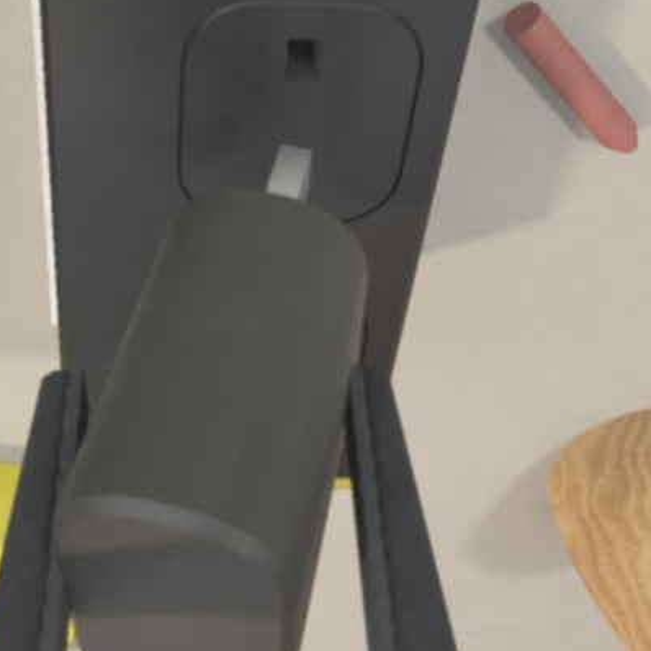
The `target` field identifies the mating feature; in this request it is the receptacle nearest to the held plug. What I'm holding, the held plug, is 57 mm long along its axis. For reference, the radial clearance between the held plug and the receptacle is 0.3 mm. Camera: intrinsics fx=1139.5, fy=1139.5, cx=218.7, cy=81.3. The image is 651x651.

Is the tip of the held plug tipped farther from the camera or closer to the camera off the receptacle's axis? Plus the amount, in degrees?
closer, 1°
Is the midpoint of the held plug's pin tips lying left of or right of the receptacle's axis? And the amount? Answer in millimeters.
left, 1.6 mm
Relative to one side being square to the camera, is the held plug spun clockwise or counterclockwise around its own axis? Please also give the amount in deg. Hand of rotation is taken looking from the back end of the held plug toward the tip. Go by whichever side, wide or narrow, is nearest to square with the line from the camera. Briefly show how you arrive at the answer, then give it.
Across its tip, its midline runs from x=279, y=216 to x=307, y=221
Square to the camera, that would run from x=279, y=214 to x=307, y=223
So it's rolled about 9° counterclockwise
So: counterclockwise, 9°
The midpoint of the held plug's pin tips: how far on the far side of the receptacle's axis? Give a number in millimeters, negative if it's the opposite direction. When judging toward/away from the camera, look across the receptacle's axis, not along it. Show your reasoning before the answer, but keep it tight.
Tip at x=293, y=218, receptacle at x=295, y=121
Gap along the axis ≈ 12.2 mm
Pushed straight in, it lands at x=288, y=158
Its miss has a component of 36.4 px farther from the camera
Scale that way ≈ 5.2 px/mm
Offset = 36.4 / 5.2 = 7.0 mm
So: 7.0
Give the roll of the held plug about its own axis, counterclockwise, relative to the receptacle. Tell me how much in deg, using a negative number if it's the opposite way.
3
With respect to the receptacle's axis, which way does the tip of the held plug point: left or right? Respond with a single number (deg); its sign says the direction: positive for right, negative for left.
16
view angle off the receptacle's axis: 41°
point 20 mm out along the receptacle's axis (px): x=305, y=222
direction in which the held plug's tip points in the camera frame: [0.26, -0.64, 0.73]
